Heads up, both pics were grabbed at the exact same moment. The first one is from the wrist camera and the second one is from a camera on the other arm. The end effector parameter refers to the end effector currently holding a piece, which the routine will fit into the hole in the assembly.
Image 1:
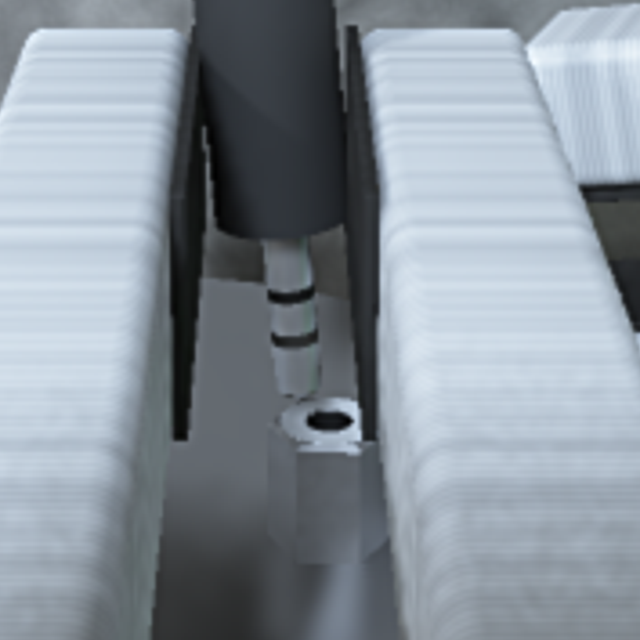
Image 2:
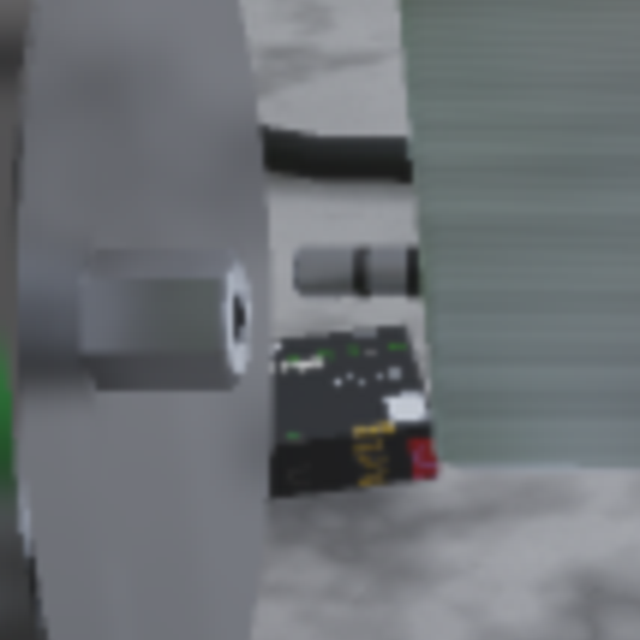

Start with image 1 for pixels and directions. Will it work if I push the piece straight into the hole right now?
No. Swing the piece's tail end 5 deg right and 3 deg closer to the camera, pivoting on its tip. Shift the piece 2.2 mm right and 2.4 mm farther from the camera. Then slide it straight in.
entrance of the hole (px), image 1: (329, 421)
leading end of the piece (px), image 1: (300, 391)
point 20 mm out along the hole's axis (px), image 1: (331, 178)
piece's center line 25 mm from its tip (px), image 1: (270, 74)
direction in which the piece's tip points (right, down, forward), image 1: [0.09, 0.98, 0.19]
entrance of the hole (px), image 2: (237, 318)
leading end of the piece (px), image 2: (293, 272)
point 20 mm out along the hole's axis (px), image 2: (534, 316)
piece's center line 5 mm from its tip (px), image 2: (367, 271)
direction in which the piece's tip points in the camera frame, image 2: [-1.00, -0.01, 0.09]
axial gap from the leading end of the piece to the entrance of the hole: 3.7 mm
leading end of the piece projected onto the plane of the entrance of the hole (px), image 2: (240, 272)
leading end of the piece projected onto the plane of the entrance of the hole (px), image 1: (300, 435)
